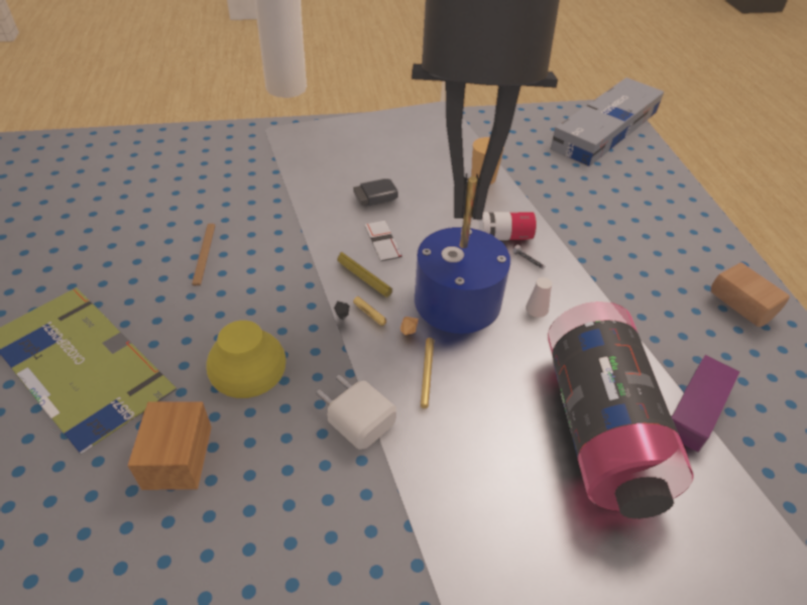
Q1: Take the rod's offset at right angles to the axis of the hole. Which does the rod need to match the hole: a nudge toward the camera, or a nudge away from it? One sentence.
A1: It needs a nudge toward the camera.
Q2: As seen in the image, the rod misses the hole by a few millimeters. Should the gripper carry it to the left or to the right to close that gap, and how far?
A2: To the left, 7.9 mm
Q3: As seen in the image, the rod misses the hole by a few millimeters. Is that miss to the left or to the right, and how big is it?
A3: To the right, 7.9 mm
